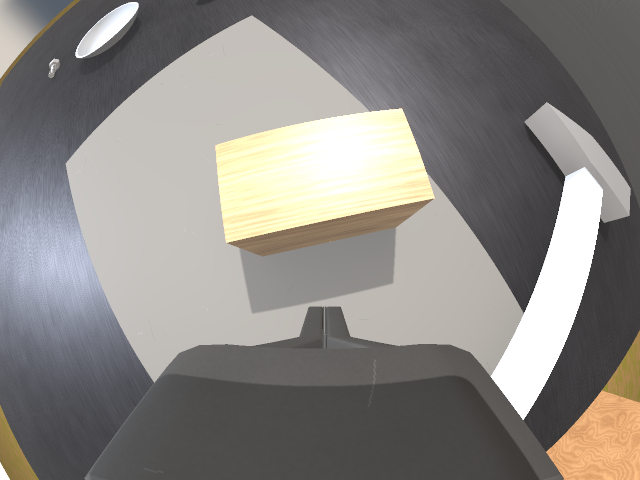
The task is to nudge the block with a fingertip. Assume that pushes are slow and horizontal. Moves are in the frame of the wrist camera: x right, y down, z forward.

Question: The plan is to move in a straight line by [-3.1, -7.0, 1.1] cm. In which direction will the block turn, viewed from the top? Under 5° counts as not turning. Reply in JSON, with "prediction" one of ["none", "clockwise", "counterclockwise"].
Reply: {"prediction": "clockwise"}
